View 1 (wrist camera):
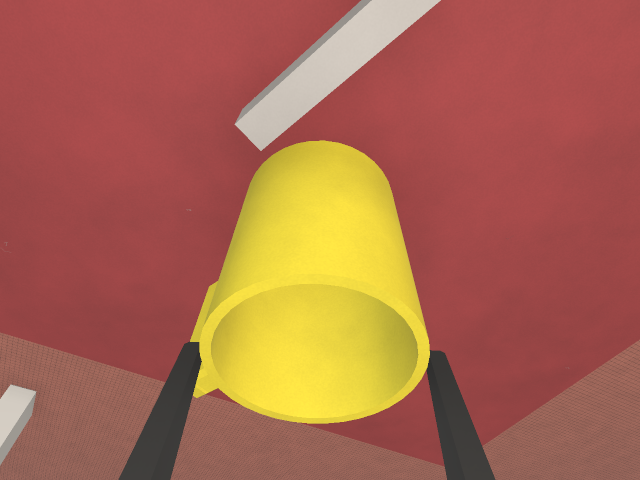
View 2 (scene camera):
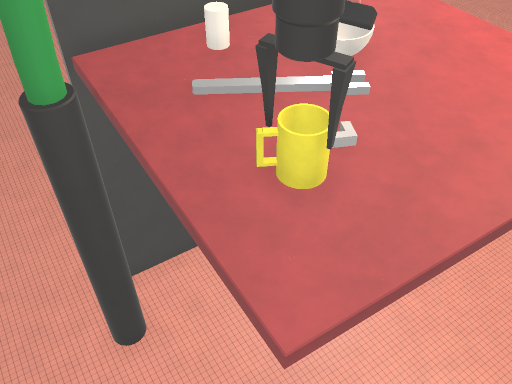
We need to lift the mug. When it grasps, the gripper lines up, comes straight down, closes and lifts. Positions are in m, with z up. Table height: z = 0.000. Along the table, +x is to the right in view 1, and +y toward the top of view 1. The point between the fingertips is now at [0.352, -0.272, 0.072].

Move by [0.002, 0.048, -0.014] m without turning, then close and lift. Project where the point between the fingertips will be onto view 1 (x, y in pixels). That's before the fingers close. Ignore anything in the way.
[321, 219]

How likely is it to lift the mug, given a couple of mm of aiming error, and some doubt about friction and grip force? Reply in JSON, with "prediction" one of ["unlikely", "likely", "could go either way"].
{"prediction": "unlikely"}

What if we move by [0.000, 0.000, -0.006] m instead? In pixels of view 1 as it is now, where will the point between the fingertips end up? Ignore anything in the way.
[315, 338]

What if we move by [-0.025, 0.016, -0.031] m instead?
[256, 262]

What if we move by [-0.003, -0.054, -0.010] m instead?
[309, 409]

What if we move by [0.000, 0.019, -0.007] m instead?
[314, 301]

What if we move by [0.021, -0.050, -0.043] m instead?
[357, 348]

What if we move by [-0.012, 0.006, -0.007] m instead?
[283, 324]

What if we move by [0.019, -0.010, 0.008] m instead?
[366, 387]
